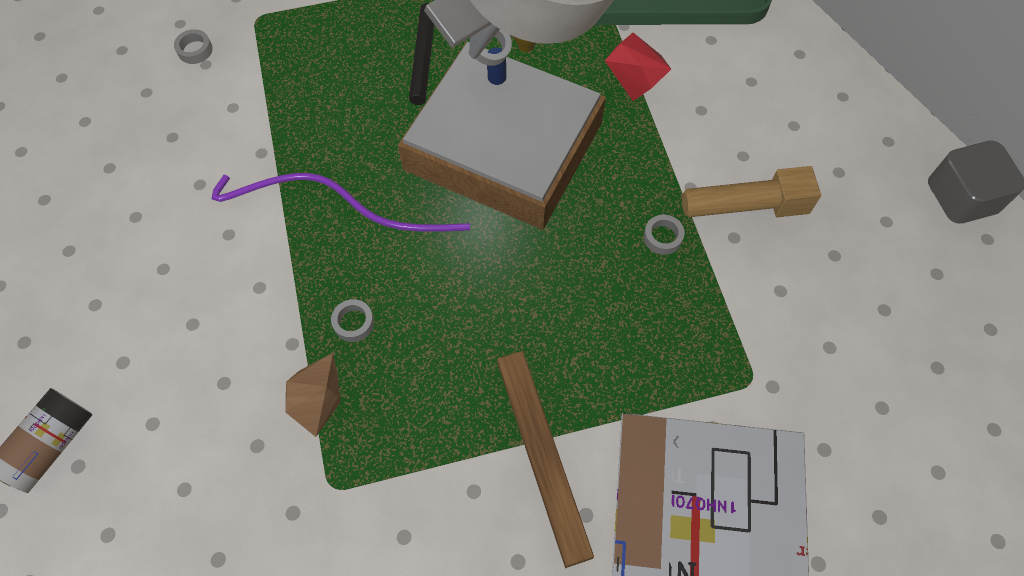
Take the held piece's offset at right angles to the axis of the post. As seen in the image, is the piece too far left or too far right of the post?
Too far left
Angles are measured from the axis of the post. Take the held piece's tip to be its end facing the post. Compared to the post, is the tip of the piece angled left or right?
Left.
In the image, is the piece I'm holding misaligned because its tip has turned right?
No
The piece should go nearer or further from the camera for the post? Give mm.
Further, 3.6 mm.
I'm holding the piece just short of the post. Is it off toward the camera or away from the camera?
It's off toward the camera.
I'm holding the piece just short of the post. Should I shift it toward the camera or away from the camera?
I should shift it away from the camera.
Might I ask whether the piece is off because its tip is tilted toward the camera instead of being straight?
No
